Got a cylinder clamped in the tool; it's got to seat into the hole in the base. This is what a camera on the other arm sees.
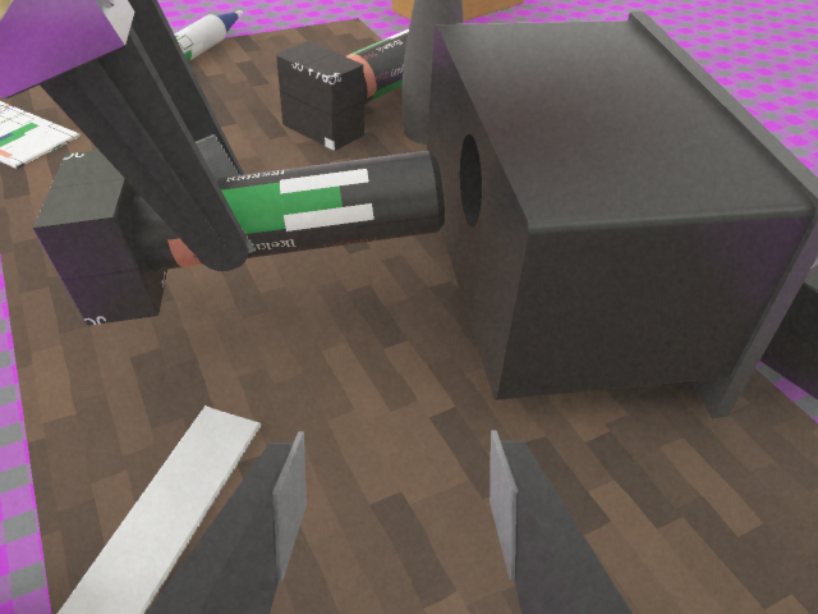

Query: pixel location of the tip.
(439, 190)
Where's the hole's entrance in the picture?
(470, 181)
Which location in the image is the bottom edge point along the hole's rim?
(471, 227)
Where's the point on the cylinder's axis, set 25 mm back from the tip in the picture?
(352, 202)
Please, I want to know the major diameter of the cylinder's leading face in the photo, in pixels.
68
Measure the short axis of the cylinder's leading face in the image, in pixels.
7
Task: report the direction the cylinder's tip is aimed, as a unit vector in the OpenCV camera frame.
[0.99, -0.14, 0.03]
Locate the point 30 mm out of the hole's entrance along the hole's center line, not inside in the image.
(367, 186)
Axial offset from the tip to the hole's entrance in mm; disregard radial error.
9.6 mm
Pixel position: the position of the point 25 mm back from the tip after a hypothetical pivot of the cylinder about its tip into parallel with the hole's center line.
(352, 195)
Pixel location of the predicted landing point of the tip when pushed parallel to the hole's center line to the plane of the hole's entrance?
(471, 189)
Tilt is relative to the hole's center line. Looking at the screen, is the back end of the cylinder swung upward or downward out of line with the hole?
downward
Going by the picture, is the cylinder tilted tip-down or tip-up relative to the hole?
tip-up
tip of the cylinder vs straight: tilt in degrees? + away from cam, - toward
-5°
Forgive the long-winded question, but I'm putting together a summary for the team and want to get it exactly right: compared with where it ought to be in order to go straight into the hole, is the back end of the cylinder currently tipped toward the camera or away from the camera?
Away
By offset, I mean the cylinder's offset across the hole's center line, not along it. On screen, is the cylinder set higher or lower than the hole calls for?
lower
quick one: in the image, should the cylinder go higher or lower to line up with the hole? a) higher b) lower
a
